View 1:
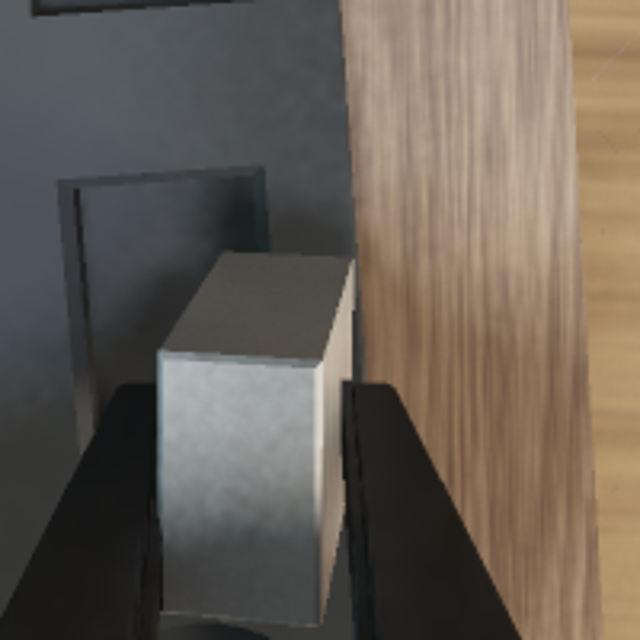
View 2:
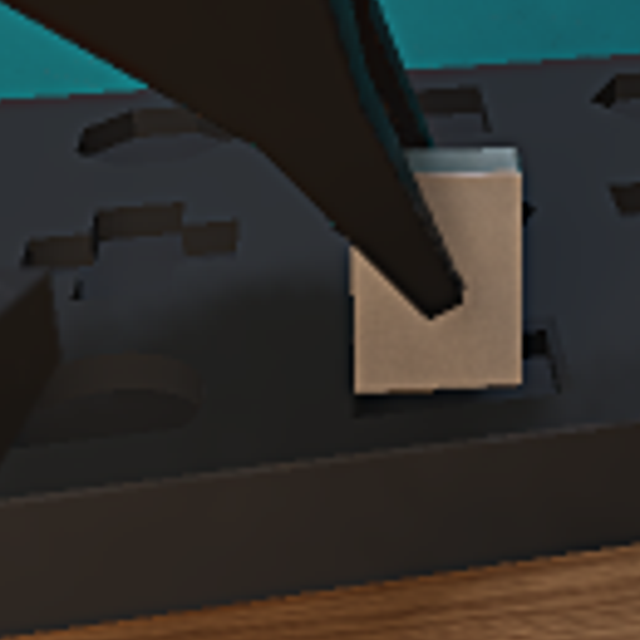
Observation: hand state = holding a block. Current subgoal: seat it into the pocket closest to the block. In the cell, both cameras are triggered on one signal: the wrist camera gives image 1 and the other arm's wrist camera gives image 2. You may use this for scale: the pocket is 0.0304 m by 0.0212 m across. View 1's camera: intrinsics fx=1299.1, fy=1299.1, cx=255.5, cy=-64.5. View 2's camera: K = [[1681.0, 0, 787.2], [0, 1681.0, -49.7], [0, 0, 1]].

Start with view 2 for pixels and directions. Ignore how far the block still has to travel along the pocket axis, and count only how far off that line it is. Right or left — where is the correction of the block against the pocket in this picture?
Right

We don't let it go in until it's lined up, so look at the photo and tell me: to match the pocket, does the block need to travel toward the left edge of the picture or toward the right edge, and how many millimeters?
Toward the right edge, 3 mm

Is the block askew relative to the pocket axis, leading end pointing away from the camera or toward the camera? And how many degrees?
toward, 9.2 degrees

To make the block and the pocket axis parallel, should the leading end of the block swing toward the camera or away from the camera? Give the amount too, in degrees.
away, 9.2 degrees

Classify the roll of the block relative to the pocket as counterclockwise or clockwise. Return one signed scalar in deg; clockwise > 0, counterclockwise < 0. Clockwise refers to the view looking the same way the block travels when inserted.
4.2

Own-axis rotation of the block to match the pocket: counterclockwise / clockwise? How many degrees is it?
counterclockwise, 4.2 degrees

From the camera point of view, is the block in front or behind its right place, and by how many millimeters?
In front, 13 mm

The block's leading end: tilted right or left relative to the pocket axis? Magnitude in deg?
left, 2.2 degrees

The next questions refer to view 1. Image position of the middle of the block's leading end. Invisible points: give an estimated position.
(288, 357)

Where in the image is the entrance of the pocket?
(171, 312)

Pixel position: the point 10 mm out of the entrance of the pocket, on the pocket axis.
(165, 345)

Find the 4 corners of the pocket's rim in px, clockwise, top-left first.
(70, 192), (251, 178), (270, 430), (92, 443)

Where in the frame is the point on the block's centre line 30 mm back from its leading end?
(243, 477)

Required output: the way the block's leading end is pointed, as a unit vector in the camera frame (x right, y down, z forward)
[0.16, -0.04, 0.99]

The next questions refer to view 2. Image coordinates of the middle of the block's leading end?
(438, 372)

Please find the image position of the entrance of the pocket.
(458, 364)

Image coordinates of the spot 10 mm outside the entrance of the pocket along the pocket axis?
(456, 307)

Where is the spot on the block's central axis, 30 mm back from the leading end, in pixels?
(438, 178)

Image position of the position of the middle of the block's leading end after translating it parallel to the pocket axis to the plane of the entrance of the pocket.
(440, 411)

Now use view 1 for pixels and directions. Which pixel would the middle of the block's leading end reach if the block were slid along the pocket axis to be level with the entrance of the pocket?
(286, 335)
